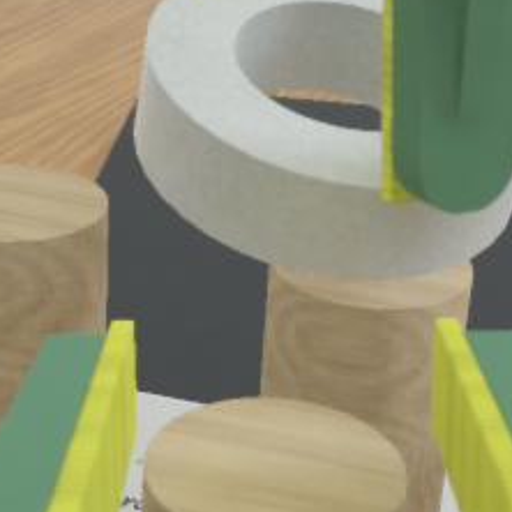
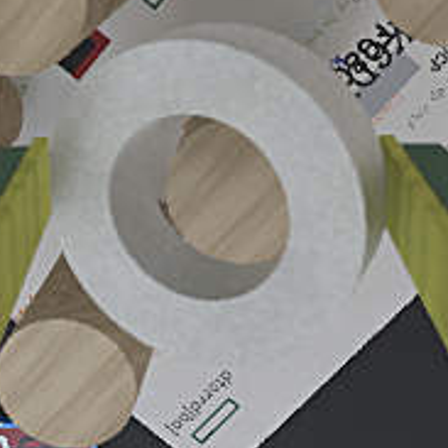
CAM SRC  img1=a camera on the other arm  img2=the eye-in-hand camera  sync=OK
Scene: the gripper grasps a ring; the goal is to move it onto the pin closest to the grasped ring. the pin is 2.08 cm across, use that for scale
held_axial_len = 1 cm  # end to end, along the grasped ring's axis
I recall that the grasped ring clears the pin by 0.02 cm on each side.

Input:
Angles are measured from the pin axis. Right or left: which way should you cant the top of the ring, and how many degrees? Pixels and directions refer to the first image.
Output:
Left, 7 degrees

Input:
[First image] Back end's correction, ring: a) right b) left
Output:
b

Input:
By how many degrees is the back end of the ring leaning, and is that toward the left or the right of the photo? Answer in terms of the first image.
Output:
7°, toward the right.

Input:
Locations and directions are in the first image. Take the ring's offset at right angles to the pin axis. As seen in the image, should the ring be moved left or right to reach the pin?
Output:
Right

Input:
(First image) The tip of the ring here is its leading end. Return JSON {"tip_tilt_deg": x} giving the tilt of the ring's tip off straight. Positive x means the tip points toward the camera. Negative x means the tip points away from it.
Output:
{"tip_tilt_deg": -14}

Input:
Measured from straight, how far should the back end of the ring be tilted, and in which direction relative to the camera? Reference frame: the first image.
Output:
14°, away from the camera

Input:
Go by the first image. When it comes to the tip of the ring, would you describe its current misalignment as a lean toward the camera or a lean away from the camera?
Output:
Away

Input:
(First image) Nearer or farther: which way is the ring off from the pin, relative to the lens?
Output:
Nearer

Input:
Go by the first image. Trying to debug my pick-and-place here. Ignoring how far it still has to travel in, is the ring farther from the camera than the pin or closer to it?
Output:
Closer
